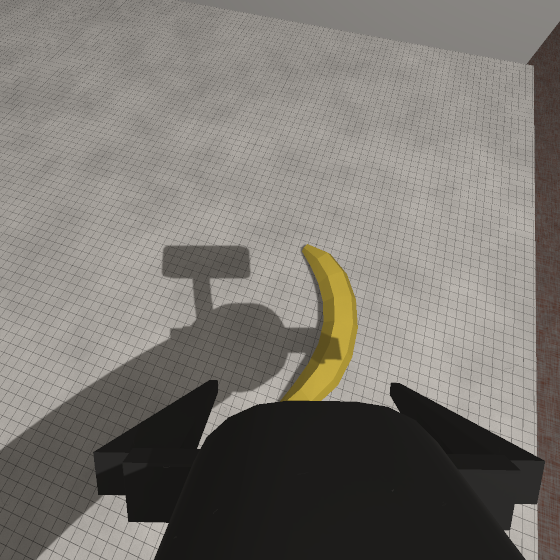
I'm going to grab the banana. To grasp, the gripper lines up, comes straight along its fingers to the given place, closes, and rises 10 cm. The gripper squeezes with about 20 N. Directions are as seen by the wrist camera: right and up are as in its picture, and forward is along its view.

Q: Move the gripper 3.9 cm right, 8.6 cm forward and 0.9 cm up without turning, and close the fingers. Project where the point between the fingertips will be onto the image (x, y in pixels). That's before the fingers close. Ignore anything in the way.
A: (342, 331)

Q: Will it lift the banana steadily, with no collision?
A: No.
